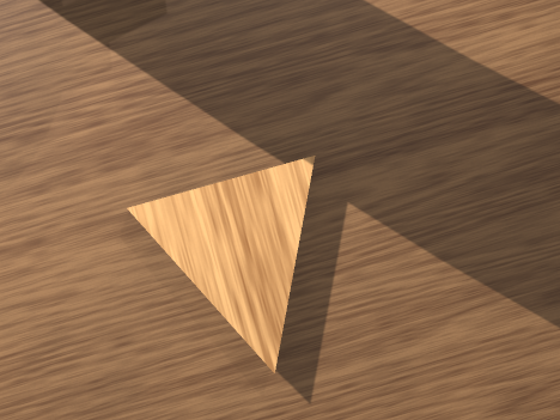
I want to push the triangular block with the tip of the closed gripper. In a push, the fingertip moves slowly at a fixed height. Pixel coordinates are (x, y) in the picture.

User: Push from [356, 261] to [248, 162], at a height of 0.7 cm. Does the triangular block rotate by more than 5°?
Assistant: Yes.
